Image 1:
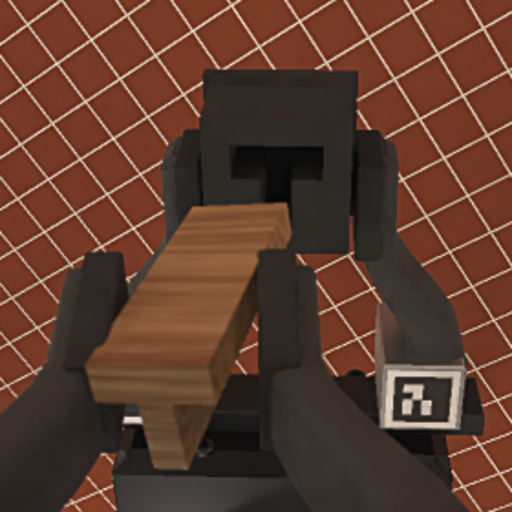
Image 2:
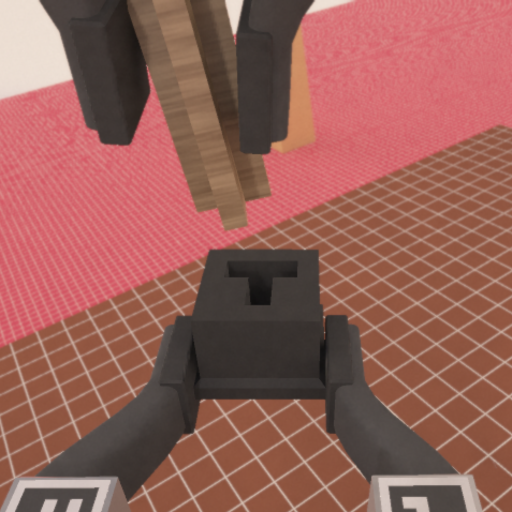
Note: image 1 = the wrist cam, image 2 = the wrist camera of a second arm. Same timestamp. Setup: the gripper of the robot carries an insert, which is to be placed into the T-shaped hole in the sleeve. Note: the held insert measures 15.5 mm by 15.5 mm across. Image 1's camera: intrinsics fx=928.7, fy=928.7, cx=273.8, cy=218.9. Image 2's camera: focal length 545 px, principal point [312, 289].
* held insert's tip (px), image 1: [247, 248]
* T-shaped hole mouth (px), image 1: [276, 188]
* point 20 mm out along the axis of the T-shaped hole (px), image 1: [271, 242]
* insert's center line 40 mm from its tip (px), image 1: [167, 401]
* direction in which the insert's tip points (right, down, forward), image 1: [0.22, -0.45, 0.87]
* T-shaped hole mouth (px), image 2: [260, 281]
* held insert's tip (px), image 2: [235, 209]
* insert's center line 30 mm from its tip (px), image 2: [189, 53]
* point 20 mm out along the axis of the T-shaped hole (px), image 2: [255, 202]
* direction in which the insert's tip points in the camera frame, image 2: [0.17, 0.78, 0.60]
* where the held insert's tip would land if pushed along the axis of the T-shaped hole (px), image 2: [241, 285]
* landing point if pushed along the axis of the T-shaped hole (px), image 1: [254, 196]

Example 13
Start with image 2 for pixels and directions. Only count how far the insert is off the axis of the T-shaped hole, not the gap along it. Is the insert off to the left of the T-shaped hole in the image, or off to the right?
It's off to the left.

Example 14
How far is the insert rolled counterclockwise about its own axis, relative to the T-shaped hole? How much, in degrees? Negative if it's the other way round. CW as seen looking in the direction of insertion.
8.4

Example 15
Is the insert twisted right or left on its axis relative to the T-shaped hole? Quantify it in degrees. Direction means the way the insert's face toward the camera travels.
right, 8.4°

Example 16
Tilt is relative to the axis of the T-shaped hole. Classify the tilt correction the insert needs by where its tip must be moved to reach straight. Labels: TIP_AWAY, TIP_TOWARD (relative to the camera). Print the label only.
TIP_AWAY

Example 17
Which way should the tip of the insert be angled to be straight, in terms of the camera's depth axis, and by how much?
Away from the camera, 1.5°
